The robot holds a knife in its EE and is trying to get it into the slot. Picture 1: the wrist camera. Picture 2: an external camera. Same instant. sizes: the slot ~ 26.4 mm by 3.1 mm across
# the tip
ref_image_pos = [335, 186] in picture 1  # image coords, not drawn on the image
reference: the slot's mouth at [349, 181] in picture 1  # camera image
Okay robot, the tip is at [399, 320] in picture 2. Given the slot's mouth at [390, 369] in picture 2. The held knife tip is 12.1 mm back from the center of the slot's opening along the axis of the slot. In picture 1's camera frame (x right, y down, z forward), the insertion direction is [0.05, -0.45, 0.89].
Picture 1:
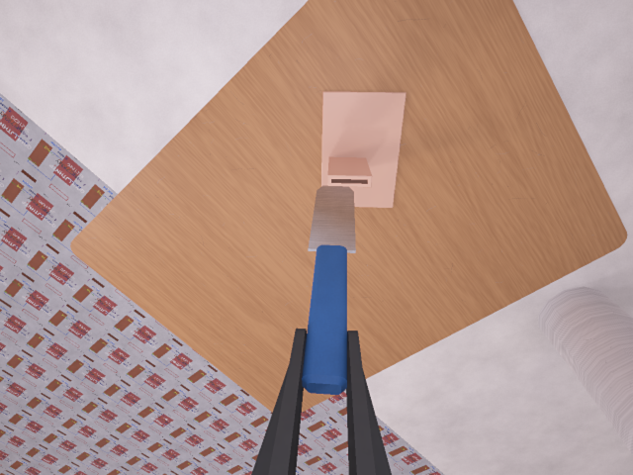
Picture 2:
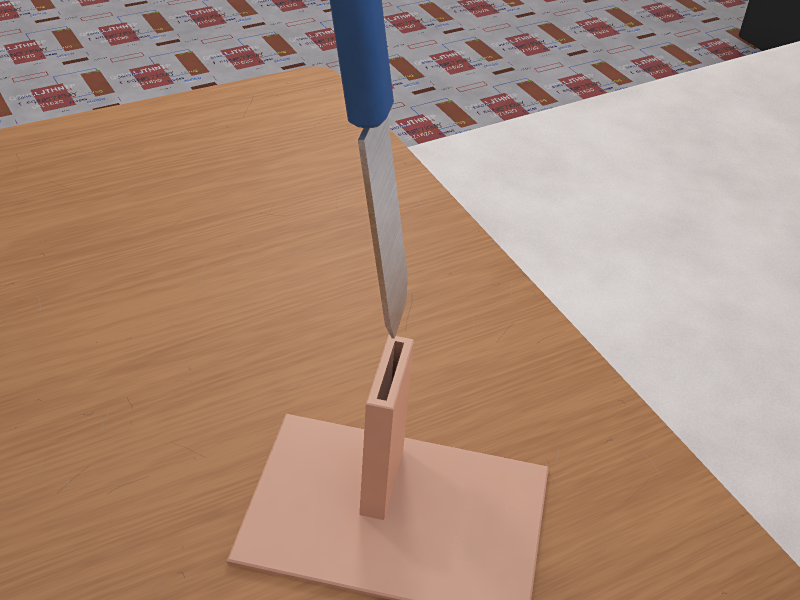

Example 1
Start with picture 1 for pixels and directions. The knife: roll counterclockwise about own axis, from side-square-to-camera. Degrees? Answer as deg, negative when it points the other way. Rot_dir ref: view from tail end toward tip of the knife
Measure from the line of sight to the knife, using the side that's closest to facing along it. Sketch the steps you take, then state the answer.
Across its tip, its midline runs from [322, 186] to [348, 187]
Square to the camera, that would run from [322, 185] to [348, 187]
So it's rolled about 1° counterclockwise
Final answer: 1
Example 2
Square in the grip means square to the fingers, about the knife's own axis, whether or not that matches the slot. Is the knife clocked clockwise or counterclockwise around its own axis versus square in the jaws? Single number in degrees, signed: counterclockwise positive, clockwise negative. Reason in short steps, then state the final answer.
Across its tip, its midline runs from [322, 186] to [348, 187]
Square in the fingers, that would run from [322, 186] to [348, 187]
So it's rolled about 0°
Final answer: 0
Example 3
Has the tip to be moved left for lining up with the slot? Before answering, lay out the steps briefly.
Tip at [335, 186], slot at [349, 181]
Gap along the axis ≈ 12.1 mm
Pushed straight in, it lands at [335, 181]
Its miss has a component of 14.1 px left
Scale that way ≈ 1.39 px/mm
Offset = 14.1 / 1.39 = 10.1 mm
Final answer: No
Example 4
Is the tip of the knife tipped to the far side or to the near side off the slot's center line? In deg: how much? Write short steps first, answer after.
If it were straight, the knife would be seen about 18° from end-on
It's seen about 28° from end-on
Its tail end leans 28 - 18 = 10° to the far side, so its tip points to the near side
Final answer: 10° to the near side
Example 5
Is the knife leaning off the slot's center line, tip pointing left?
No
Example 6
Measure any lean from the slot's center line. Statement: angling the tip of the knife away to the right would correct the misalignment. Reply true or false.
false
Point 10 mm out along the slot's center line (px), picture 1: [350, 185]
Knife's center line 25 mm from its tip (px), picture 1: [334, 205]
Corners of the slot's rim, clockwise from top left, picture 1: [331, 178], [368, 179], [367, 183], [331, 183]
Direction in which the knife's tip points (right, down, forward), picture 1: [0.07, -0.59, 0.80]
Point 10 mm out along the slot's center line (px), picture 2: [392, 346]
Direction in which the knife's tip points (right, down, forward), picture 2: [0.10, 0.78, 0.61]
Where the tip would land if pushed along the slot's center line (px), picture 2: [397, 347]
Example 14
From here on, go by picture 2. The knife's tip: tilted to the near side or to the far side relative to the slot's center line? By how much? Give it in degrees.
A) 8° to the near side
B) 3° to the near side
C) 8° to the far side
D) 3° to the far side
B
